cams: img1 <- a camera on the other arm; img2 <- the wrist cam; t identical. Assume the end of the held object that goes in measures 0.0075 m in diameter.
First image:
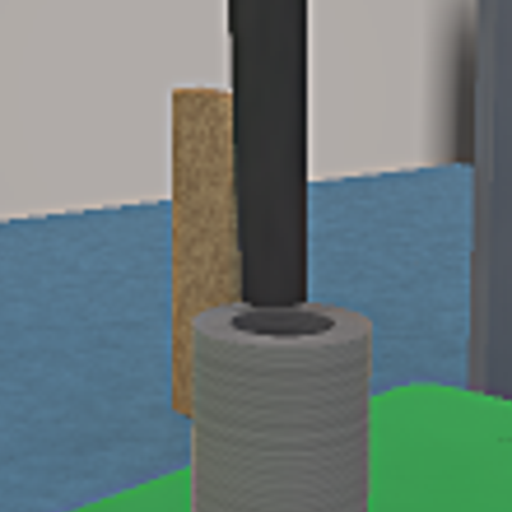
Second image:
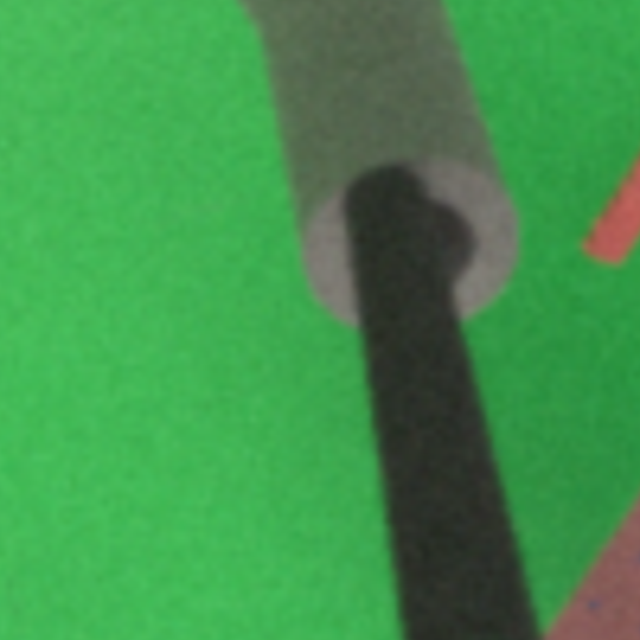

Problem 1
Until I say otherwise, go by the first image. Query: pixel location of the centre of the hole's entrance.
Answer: (282, 322)
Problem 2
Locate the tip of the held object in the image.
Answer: (274, 299)
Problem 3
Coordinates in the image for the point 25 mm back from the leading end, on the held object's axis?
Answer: (268, 18)
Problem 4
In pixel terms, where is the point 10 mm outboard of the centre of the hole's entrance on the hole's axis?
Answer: (283, 207)
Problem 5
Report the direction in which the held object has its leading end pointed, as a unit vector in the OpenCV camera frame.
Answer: [0.03, 0.99, 0.13]
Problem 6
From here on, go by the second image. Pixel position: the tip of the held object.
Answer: (386, 201)
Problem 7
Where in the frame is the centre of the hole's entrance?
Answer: (412, 250)
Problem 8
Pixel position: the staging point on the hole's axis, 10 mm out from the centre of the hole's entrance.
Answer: (435, 338)
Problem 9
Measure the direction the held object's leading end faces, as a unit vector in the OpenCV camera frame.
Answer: [-0.14, -0.65, 0.75]
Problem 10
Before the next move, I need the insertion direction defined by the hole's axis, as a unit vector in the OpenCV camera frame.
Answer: [-0.17, -0.64, 0.75]
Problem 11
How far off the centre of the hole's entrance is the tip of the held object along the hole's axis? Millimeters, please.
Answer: 0.7 mm
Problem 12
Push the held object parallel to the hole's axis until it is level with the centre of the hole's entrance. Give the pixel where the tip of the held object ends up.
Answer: (384, 195)
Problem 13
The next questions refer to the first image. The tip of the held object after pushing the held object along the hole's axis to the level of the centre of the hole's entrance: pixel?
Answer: (274, 307)
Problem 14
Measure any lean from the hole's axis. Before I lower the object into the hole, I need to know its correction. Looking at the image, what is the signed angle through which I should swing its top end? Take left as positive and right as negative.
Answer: -2°
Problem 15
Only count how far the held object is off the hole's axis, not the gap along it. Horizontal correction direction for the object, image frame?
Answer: right
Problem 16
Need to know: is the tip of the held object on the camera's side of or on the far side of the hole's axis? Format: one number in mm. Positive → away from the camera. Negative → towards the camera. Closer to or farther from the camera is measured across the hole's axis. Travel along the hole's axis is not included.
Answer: 5.2
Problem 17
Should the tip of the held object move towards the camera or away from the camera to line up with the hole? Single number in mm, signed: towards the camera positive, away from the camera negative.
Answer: 5.2
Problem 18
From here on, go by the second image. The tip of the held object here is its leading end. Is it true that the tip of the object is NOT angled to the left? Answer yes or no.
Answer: yes
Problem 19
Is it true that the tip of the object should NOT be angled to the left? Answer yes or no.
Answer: no
